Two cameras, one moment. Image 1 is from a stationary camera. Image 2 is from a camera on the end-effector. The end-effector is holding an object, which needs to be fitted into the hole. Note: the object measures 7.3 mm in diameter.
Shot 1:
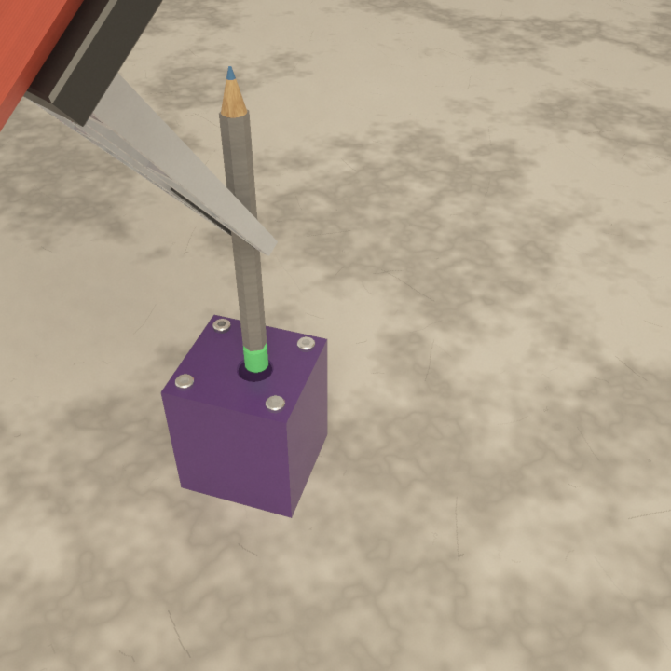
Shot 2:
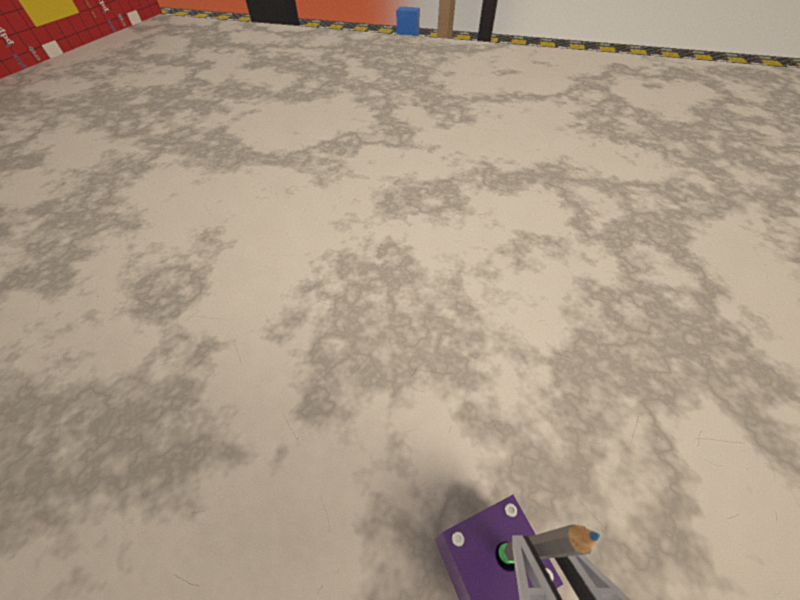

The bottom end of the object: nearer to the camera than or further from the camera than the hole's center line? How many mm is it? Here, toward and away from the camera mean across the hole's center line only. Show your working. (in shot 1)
Shot 1: leading end at [256, 366], hole at [255, 368]
Shot 2: leading end at [506, 553], hole at [507, 556]
Let g be the gap along the axis, d the offset away from shot 1's camera, and s the offset to the right in shot 1
s ≈ 0.6 mm
In shot 1 it looks 0.7 mm out along the axis: 0.72 g + 0.69 d = 0.7
In shot 2 it looks 0.0 mm out along the axis: 0.24 g - 0.64 d + 0.73 s = 0.0
Solving: g = 0.2 mm, d = 0.8 mm
Answer: 0.8 mm further

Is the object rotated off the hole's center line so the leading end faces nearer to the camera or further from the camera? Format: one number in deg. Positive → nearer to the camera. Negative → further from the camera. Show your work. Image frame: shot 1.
Leading end at [256, 366]
50 mm back along its center line: [244, 233]
If it were straight, that would be at [244, 233]
The difference has a component of 0.0 px further from the camera
At about 2.07 px/mm, that's 0.0 / 2.07 = 0.0 mm
Its rear end leans asin(0.0 / 50) = 0° that way
Answer: 0
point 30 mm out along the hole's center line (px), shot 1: [248, 293]
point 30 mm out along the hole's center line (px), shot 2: [525, 553]
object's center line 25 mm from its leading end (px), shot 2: [521, 550]
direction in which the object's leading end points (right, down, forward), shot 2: [0.00, 0.62, 0.79]
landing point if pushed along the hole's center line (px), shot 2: [506, 553]
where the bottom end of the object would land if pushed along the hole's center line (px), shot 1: [256, 366]

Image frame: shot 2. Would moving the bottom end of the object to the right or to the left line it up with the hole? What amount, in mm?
0.2 mm right
